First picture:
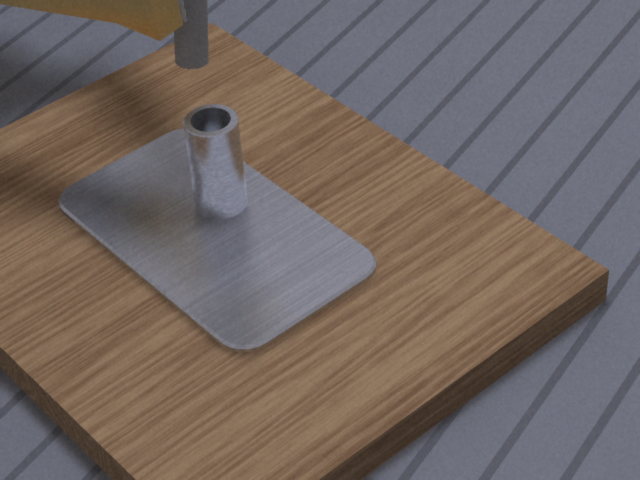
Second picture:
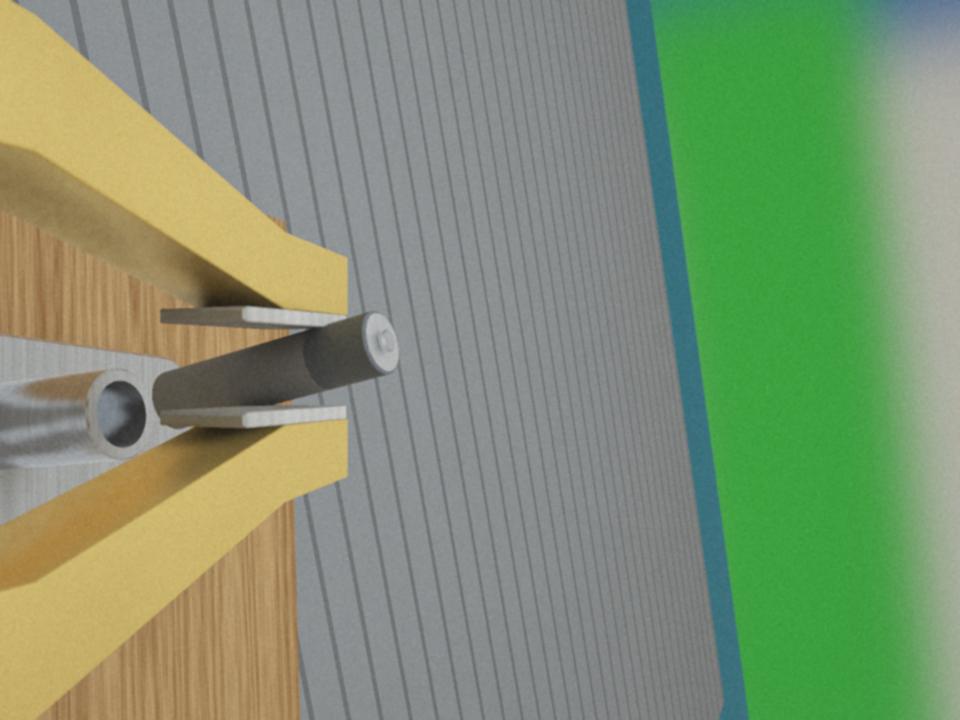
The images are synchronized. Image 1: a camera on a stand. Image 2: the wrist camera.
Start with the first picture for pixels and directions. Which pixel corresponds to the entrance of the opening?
[210, 119]
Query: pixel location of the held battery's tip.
[191, 61]
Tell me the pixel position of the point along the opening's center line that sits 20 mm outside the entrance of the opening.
[203, 67]
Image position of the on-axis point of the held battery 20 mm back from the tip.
[190, 3]
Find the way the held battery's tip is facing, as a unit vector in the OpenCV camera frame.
[-0.02, 0.81, 0.58]
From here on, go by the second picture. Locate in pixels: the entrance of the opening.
[122, 414]
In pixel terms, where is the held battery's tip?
[172, 400]
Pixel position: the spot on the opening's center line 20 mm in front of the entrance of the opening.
[206, 405]
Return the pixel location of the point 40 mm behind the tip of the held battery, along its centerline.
[361, 347]
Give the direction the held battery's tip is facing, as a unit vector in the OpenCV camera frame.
[-0.89, 0.23, 0.41]
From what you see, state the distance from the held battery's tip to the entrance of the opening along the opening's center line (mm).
18.4 mm
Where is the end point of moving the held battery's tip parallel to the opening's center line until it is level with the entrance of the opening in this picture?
[93, 409]
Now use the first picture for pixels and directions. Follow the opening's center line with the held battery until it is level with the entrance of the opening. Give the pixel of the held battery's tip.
[198, 109]
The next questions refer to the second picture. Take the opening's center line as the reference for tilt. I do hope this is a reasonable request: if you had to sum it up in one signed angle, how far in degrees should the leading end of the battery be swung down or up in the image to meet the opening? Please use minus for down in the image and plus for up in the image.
+7.4°
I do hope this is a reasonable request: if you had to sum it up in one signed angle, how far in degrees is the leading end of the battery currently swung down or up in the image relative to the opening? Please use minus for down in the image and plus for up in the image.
-7.4°
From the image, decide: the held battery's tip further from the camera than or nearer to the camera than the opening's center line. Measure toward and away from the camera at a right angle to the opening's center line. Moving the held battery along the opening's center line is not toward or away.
nearer
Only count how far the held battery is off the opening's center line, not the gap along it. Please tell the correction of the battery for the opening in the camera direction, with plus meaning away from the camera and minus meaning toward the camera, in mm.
+7.0 mm
